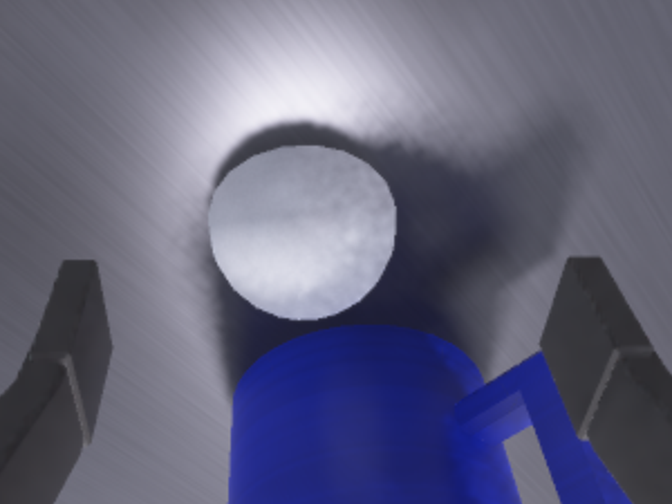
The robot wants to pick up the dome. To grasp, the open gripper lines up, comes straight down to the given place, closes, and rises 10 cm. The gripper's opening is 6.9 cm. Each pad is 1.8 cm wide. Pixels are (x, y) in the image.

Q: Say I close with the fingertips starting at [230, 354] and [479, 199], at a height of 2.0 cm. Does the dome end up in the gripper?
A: No.
